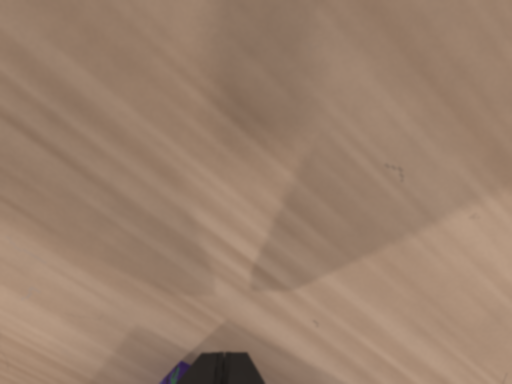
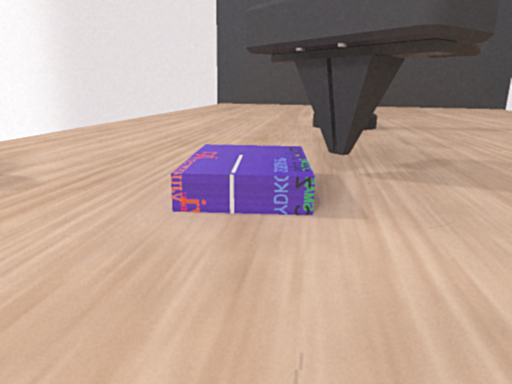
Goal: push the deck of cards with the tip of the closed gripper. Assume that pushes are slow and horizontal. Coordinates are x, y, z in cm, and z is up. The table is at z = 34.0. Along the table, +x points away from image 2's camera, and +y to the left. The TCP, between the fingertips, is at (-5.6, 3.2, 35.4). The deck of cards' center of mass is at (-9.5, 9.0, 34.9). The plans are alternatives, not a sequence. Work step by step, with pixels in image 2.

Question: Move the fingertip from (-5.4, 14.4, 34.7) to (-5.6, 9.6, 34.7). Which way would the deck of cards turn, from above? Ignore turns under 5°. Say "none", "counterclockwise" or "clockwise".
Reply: Center of mass: (248, 172)
Path: (167, 161) to (240, 162)
Looking along the push, its line passes 3.9 cm left of the center of mass.
Pushing on the left turns it clockwise.
Answer: clockwise

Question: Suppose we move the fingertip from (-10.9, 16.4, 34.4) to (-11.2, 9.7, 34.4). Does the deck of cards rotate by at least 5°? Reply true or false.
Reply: Center of mass: (248, 172)
Path: (105, 185) to (233, 188)
Looking along the push, its line passes 1.7 cm right of the center of mass.
Pushing on the right turns it counterclockwise.
Answer: true

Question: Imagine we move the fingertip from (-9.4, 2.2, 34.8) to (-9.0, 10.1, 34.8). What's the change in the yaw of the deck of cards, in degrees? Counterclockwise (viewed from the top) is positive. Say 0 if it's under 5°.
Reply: Center of mass: (248, 172)
Path: (370, 176) to (227, 172)
Looking along the push, its line passes 0.5 cm right of the center of mass.
Pushing on the right turns it counterclockwise.
Answer: 36

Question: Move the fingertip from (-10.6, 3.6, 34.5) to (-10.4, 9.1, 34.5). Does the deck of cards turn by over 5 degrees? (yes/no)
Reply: Center of mass: (248, 172)
Path: (350, 186) to (245, 183)
Looking along the push, its line passes 0.9 cm left of the center of mass.
Pushing on the left turns it clockwise.
Answer: yes

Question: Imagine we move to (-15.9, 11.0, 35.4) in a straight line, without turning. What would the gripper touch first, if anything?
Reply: Path of the gripper's tip: (339, 153) to (192, 196)
Height above the table: 1.4 cm to 1.4 cm
After 3.0 cm, a finger hits the deck of cards at (303, 152).
Answer: The deck of cards

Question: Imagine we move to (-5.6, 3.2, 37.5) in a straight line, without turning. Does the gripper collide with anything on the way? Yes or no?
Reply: Path of the gripper's tip: (339, 153) to (341, 120)
Height above the table: 1.4 cm to 3.5 cm
Nothing is in the way.
Answer: No

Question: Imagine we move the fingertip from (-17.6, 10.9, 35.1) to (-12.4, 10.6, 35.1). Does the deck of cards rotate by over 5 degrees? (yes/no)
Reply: Center of mass: (248, 172)
Path: (188, 215) to (212, 180)
Looking along the push, its line passes 1.6 cm left of the center of mass.
Pushing on the left turns it clockwise.
Answer: yes

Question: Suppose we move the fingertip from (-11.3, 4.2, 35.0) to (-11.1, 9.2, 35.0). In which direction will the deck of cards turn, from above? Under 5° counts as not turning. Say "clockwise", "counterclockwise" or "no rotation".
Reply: Center of mass: (248, 172)
Path: (342, 180) to (243, 177)
Looking along the push, its line passes 1.6 cm left of the center of mass.
Pushing on the left turns it clockwise.
Answer: clockwise
